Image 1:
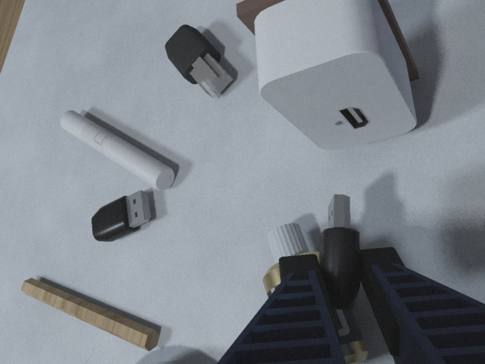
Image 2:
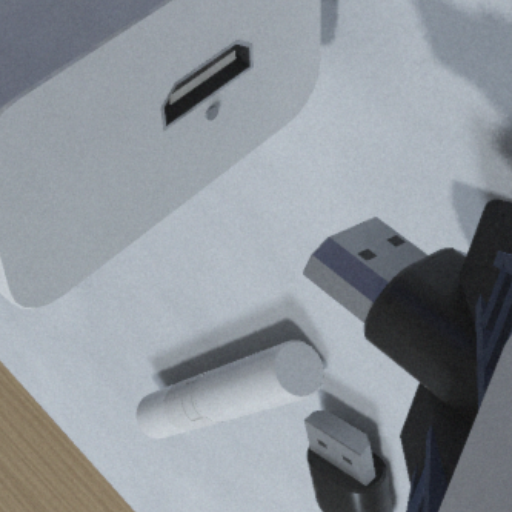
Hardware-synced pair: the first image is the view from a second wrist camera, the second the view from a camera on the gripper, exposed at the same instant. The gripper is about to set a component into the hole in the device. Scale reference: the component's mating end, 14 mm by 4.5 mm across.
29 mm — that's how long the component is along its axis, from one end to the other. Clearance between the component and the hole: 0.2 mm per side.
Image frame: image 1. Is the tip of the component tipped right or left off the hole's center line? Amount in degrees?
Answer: 7° right
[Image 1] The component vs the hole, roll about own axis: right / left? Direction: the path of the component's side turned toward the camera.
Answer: right
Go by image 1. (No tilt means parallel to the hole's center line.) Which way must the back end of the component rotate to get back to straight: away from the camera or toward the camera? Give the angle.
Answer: Toward the camera, 2°
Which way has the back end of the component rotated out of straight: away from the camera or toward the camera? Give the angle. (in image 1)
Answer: Away from the camera, 2°
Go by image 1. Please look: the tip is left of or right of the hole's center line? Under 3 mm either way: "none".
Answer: left
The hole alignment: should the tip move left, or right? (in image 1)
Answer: right
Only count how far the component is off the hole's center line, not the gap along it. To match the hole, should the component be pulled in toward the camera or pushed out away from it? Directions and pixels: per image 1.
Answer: Pushed out
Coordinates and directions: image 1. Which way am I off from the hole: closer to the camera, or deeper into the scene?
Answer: Closer to the camera.
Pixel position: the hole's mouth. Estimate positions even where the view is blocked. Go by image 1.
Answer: [355, 117]
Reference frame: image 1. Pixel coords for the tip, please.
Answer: [339, 200]
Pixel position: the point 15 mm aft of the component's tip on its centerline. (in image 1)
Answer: [338, 255]
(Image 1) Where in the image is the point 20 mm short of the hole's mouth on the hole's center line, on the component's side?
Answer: [364, 182]
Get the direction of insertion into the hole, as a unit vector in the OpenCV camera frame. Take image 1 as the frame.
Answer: [-0.05, -0.94, 0.33]
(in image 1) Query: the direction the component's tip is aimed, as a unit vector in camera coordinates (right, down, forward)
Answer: [0.06, -0.96, 0.27]
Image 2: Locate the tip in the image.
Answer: [344, 241]
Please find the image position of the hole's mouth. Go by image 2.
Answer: [207, 79]
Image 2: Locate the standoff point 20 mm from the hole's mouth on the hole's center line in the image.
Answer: [334, 157]
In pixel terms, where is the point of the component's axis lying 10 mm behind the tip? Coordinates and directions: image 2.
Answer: [414, 295]
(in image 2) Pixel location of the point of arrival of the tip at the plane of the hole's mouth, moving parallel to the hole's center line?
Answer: [186, 137]
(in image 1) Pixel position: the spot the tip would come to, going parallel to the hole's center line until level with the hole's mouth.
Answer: [329, 118]
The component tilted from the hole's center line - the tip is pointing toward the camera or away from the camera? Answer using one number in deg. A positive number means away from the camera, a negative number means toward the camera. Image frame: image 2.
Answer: -6
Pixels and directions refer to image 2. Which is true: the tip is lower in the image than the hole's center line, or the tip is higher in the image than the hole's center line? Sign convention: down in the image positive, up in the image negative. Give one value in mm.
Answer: +7.3
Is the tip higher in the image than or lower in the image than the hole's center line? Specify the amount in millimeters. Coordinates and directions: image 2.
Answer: 7.3 mm lower
